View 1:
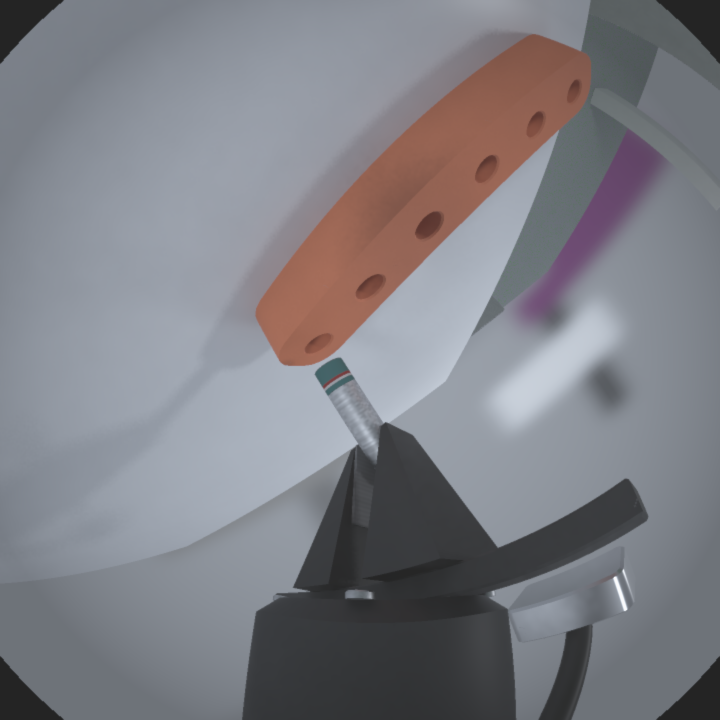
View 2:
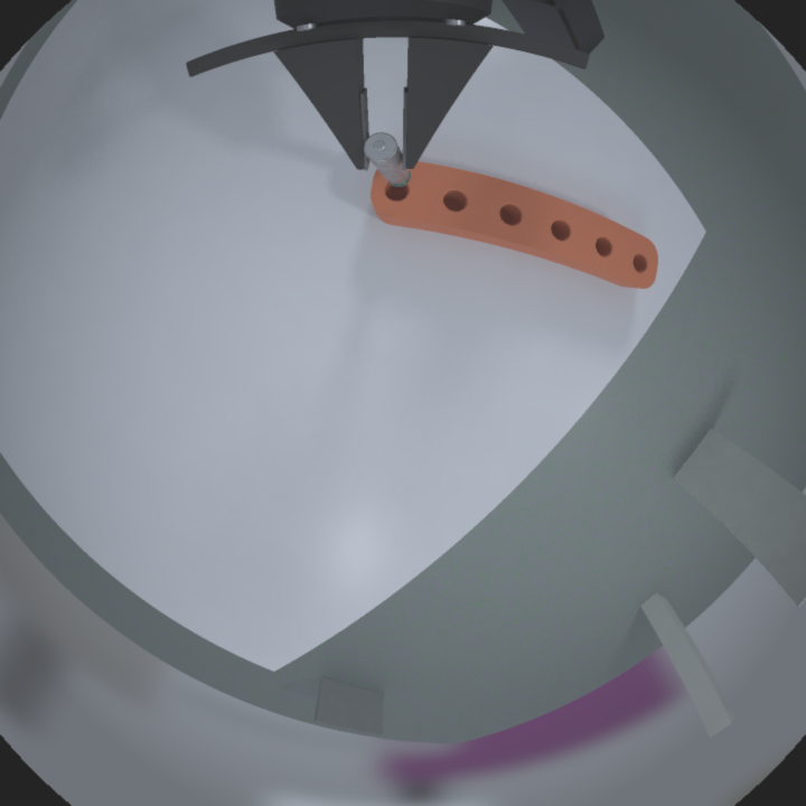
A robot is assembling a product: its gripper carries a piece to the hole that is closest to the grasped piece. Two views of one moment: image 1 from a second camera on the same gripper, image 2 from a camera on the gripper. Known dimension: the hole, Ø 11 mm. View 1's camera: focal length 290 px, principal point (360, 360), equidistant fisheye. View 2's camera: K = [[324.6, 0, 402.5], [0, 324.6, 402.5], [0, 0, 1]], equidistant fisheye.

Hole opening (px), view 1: (318, 345)
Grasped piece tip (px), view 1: (327, 365)
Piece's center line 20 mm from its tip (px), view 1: (360, 417)
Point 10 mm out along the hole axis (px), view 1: (333, 366)
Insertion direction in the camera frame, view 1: [-0.55, -0.76, 0.34]
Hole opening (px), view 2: (396, 190)
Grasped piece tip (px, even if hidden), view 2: (398, 176)
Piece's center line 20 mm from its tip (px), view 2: (391, 164)
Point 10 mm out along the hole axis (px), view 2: (396, 183)
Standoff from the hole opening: 10 mm
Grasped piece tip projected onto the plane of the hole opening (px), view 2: (398, 183)
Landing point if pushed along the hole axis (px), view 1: (312, 343)
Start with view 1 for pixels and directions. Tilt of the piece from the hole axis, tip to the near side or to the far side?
Near side
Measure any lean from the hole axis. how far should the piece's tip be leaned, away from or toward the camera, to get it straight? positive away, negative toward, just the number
+9.4°
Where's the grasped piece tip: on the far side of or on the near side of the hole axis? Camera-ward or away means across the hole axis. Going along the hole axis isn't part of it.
Near side
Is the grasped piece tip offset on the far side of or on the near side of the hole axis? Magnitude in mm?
4 mm to the near side
